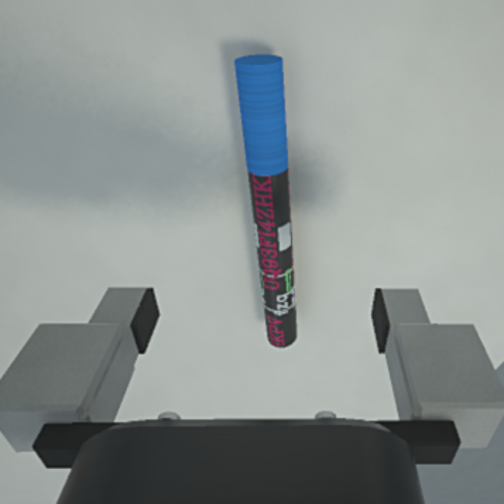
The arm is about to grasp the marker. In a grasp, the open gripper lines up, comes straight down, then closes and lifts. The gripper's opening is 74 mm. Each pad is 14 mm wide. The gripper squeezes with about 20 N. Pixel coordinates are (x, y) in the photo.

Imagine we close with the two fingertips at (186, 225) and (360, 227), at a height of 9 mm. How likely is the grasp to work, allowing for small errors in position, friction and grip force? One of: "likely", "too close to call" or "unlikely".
too close to call
